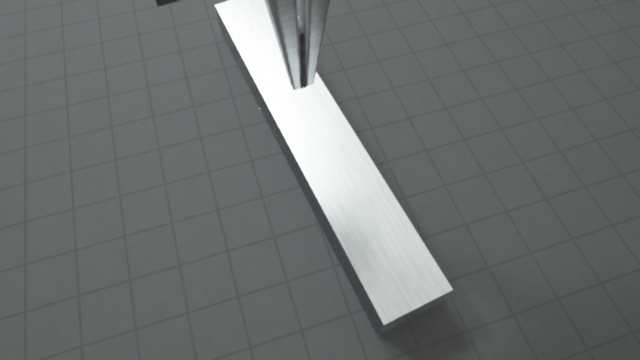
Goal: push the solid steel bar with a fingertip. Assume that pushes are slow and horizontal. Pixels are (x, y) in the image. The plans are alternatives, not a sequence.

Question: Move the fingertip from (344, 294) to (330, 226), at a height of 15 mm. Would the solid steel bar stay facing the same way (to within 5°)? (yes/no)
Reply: yes

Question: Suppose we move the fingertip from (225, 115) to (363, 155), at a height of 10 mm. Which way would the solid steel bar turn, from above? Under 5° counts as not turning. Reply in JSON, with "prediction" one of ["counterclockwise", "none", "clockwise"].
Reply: {"prediction": "none"}

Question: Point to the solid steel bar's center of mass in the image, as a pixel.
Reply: (311, 133)

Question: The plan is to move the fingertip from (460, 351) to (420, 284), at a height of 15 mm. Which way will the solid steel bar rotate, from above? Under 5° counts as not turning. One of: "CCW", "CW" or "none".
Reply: none

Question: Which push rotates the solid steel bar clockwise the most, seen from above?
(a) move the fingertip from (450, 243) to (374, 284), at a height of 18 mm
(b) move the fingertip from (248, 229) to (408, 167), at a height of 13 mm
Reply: (a)
